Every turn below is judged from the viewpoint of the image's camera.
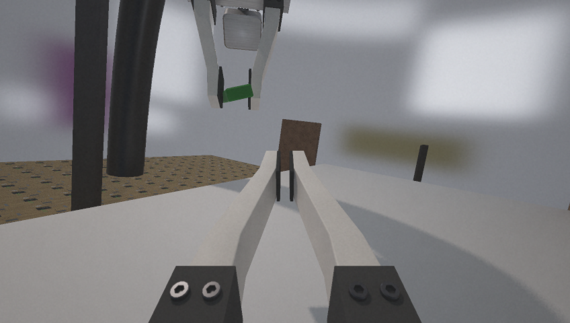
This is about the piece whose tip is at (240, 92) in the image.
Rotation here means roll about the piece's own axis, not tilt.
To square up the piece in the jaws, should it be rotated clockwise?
yes
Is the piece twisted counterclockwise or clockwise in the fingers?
counterclockwise
